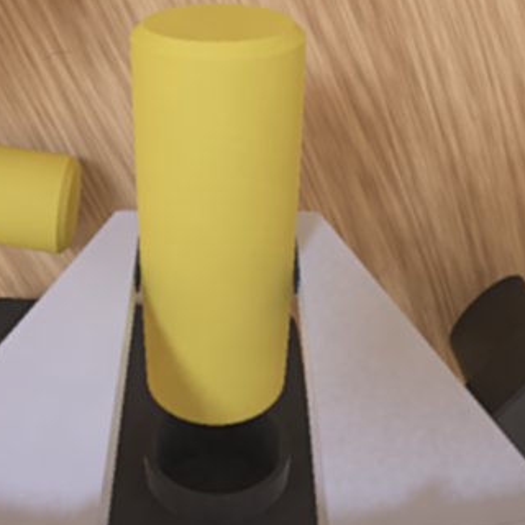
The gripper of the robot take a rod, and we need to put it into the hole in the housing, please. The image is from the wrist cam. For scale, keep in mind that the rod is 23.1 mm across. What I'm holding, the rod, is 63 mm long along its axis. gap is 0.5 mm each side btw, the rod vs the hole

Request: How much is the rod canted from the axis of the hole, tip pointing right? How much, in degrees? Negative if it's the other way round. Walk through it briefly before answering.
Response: Tip at (215, 381)
50 mm back along its center line: (218, 114)
If it were straight, that would be at (217, 114)
The difference has a component of 0.1 px right
At about 7.35 px/mm, that's 0.1 / 7.35 = 0.0 mm
Its back end leans asin(0.0 / 50) = 0° that way
=> 0

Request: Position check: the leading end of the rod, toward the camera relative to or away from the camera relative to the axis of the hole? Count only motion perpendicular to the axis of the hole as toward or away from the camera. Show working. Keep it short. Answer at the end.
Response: Tip at (215, 381), hole at (217, 444)
Gap along the axis ≈ 15.6 mm
Pushed straight in, it lands at (214, 439)
Its miss has a component of 5.1 px away from the camera
Scale that way ≈ 3.94 px/mm
Offset = 5.1 / 3.94 = 1.3 mm
=> Away

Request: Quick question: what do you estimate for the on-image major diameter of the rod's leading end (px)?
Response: 115

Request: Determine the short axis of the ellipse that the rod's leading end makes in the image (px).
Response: 78

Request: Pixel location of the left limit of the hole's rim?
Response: (152, 442)

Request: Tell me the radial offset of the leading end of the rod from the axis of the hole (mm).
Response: 1.4

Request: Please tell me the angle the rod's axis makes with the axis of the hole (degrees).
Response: 0
